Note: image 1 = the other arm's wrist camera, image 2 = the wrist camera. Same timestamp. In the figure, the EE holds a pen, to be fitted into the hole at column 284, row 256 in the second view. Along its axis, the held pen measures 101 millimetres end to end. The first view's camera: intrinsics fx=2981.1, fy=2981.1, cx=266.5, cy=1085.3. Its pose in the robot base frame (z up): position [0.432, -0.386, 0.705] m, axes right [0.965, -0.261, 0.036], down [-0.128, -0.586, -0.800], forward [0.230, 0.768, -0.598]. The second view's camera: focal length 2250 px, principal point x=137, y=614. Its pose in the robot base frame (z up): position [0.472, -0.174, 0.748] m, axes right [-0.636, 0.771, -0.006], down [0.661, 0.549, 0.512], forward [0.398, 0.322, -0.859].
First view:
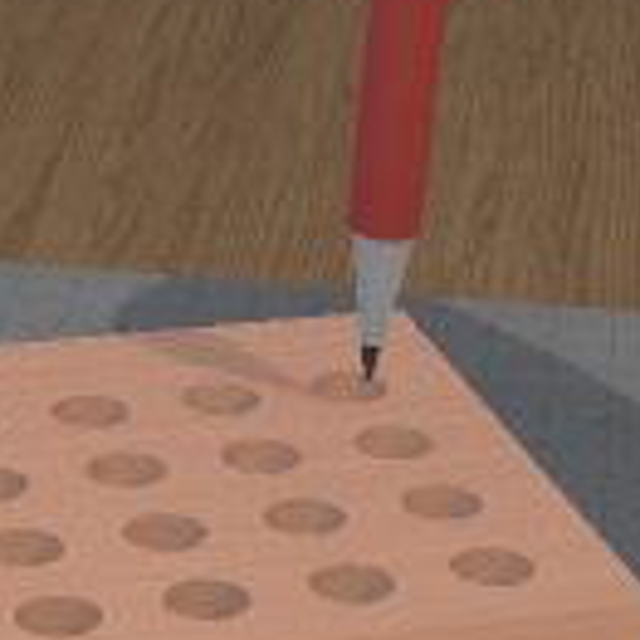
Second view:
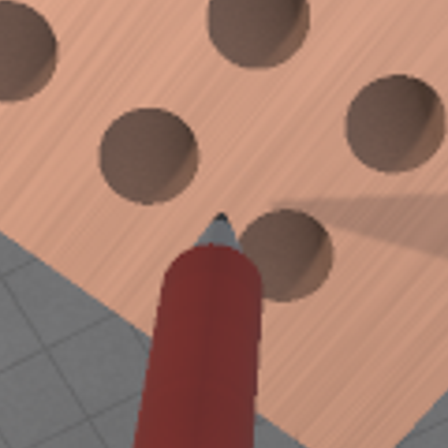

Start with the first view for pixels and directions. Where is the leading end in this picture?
x=367, y=378

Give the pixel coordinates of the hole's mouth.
x=349, y=387

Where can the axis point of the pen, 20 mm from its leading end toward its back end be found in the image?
x=389, y=177

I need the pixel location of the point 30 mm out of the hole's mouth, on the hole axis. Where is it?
x=366, y=79

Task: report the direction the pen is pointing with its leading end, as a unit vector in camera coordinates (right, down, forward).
[-0.08, 0.76, 0.64]

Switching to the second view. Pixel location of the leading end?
x=221, y=216

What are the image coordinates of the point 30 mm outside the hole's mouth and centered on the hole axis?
x=307, y=429

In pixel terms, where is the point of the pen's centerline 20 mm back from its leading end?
x=209, y=317

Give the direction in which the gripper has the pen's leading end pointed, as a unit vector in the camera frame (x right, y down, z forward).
[0.07, -0.49, 0.87]

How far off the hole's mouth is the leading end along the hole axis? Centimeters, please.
0.38 cm

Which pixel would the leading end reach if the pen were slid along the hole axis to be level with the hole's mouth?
x=220, y=198

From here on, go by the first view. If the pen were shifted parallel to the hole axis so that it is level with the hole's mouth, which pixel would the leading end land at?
x=365, y=416

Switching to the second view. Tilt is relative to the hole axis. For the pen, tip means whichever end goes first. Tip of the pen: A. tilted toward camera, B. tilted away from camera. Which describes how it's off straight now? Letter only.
B

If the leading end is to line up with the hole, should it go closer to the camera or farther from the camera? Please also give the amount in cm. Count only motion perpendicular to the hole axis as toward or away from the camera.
0.52 cm farther

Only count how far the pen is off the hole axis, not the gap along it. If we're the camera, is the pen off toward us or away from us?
toward us

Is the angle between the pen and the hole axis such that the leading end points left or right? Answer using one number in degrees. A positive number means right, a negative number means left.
4

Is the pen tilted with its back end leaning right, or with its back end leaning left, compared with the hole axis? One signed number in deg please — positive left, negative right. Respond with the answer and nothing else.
4

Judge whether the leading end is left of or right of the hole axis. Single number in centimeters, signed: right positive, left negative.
-0.44

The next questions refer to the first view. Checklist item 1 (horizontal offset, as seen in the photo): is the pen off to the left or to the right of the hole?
Right

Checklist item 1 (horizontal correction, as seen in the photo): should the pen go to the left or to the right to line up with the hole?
Left
